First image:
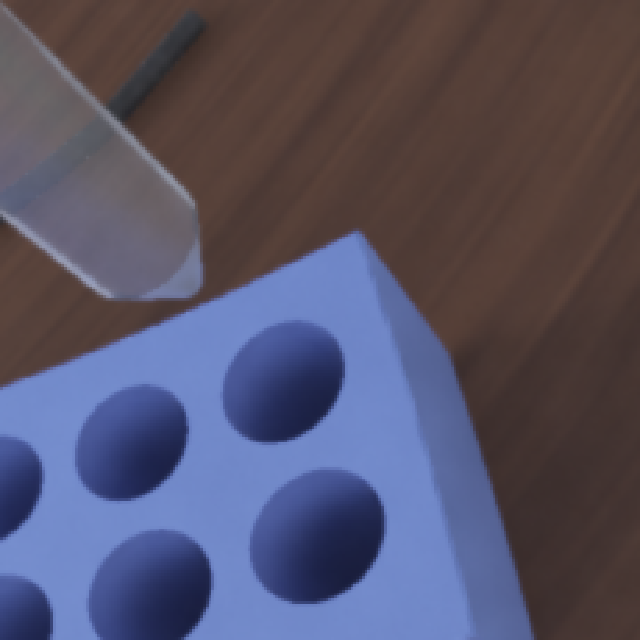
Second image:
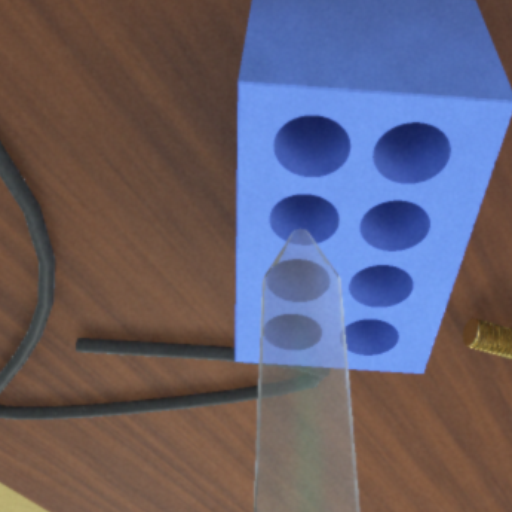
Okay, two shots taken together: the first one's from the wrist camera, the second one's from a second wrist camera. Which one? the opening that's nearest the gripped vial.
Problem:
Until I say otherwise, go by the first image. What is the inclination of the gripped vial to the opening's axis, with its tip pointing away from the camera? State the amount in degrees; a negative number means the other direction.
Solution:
2

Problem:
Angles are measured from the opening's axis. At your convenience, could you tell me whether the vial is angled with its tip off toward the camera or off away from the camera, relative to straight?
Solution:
Away

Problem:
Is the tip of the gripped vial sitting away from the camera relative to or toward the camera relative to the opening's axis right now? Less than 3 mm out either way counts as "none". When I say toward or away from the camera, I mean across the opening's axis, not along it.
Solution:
none

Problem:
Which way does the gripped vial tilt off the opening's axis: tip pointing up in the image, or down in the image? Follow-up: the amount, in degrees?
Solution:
Up, 1 degree

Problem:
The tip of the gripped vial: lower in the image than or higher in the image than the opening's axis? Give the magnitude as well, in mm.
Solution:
Higher, 1 mm

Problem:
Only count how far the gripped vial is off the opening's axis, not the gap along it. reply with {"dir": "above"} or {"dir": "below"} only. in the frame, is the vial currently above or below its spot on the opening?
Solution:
{"dir": "above"}
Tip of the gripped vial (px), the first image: (188,283)
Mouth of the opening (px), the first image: (282,381)
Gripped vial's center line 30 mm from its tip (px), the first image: (58,166)
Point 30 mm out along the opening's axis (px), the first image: (187,293)
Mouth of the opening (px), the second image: (312,147)
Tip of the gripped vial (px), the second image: (300,235)
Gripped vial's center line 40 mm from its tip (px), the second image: (304,420)
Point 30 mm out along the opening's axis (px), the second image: (310,239)
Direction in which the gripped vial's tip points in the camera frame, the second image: [0.00, -0.67, 0.75]
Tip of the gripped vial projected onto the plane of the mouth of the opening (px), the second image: (303,147)
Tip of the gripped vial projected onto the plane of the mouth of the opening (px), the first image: (278,368)

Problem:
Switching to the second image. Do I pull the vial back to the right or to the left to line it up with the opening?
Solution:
right

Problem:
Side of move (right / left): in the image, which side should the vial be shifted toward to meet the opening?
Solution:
Right
